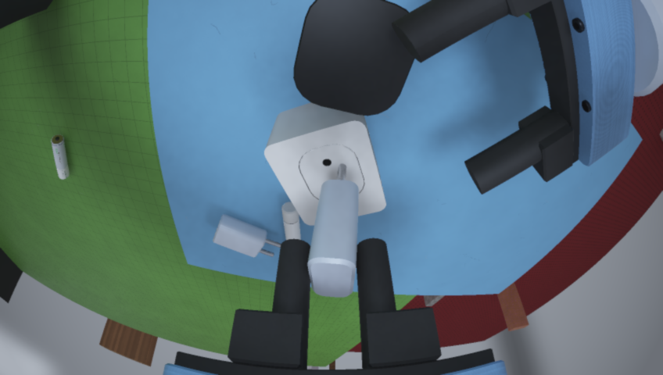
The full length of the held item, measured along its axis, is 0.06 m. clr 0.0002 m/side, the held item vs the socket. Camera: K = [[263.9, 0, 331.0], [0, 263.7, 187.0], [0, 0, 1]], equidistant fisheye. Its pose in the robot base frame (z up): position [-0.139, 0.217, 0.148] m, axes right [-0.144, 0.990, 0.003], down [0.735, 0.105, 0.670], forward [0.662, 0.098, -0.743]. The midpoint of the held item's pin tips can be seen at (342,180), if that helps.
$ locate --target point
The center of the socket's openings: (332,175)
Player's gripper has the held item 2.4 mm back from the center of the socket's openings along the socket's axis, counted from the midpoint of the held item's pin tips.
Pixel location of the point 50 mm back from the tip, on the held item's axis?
(333,260)
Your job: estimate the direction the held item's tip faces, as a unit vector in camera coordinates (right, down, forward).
[0.09, -0.68, 0.73]
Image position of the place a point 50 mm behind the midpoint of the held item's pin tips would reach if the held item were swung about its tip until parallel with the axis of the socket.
(345,260)
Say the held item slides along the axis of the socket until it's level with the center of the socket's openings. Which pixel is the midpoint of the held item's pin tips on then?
(341,177)
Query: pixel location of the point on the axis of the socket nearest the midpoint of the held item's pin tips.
(332,178)
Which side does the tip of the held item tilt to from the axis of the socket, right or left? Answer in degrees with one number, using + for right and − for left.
6
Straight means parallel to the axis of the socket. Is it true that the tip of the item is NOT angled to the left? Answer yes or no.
yes
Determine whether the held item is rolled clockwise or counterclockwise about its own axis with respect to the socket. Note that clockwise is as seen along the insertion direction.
clockwise
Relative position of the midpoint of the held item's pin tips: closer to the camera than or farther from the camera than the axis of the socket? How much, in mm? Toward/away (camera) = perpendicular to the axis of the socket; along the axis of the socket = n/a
farther, 1.3 mm
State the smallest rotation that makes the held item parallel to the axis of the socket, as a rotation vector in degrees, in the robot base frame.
[-5, -2, 0]
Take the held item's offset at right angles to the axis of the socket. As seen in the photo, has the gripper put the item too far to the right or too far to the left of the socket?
It has put it too far to the right.
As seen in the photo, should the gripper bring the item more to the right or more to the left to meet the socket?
It should bring it more to the left.
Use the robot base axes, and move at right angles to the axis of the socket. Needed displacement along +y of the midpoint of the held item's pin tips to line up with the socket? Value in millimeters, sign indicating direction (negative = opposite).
-5.2
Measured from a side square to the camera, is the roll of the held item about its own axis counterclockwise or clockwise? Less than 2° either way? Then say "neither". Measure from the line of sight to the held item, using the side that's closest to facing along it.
counterclockwise
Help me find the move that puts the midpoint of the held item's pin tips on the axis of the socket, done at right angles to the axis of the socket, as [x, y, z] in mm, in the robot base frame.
[-0.4, -5.2, 0.0]
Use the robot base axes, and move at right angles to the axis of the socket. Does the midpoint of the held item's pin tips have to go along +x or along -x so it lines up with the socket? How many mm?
-x, 0.4 mm
